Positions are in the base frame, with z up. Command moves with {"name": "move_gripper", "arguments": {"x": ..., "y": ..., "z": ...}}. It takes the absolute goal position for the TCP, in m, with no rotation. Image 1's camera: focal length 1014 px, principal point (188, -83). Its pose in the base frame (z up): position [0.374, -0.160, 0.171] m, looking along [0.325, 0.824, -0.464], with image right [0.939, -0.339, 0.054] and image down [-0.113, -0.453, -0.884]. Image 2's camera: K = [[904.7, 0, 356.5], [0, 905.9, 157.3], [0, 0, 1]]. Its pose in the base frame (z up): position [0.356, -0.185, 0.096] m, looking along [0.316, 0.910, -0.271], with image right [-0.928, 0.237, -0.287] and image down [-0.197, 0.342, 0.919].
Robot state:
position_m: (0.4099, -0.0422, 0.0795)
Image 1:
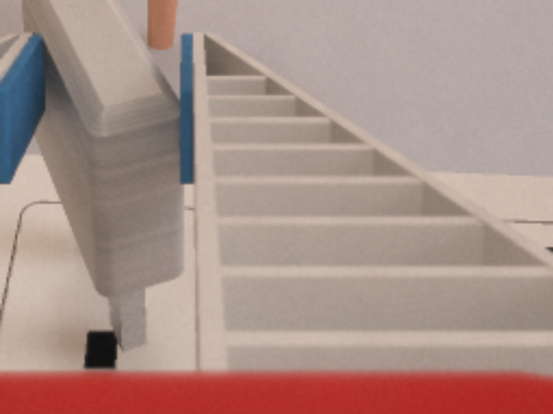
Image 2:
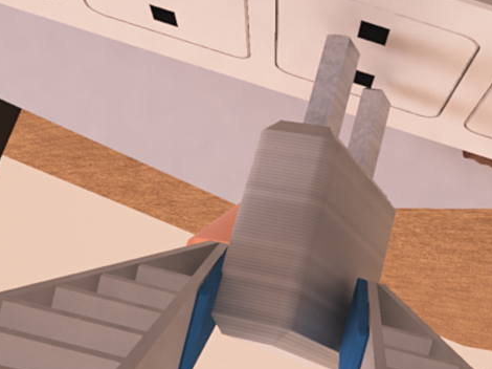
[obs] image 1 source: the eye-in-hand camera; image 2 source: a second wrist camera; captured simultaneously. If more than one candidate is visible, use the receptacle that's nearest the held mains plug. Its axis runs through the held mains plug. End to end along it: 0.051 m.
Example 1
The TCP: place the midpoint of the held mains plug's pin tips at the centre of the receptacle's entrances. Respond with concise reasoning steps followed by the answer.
Now at (0.4099, -0.0422, 0.0795)
Move by (0.0000, 0.0001, -0.0025)
x: 0.4099 + 0.0000 = 0.4099
y: -0.0422 + 0.0001 = -0.0421
z: 0.0795 - 0.0025 = 0.0770
So: {"name": "move_gripper", "arguments": {"x": 0.4099, "y": -0.0421, "z": 0.0770}}
